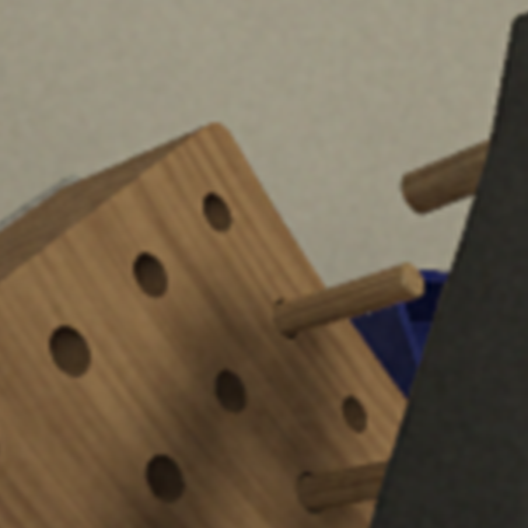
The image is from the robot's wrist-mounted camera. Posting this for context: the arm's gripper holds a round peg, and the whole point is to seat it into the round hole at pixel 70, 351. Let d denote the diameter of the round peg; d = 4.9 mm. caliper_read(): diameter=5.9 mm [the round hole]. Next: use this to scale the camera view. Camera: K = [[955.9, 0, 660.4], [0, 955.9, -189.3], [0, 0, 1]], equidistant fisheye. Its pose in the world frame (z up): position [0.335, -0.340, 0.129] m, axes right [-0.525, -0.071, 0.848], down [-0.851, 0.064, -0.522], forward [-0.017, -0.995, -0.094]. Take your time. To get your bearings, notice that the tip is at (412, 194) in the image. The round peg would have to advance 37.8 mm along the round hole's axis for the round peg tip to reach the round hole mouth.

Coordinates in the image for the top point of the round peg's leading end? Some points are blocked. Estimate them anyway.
(404, 173)
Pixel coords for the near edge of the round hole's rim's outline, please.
(51, 356)
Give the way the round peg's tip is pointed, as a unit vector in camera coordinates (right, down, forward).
[-0.88, 0.46, 0.14]
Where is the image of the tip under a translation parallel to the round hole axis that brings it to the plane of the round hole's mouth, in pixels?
(171, 279)
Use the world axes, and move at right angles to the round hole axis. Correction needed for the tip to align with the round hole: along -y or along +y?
+y
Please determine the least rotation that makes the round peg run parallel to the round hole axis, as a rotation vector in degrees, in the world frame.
[3, -1, 0]
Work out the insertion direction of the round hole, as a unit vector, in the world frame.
[0.09, 0.00, -1.00]
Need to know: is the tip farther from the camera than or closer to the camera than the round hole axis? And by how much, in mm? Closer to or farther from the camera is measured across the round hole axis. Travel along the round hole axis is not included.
20 mm farther
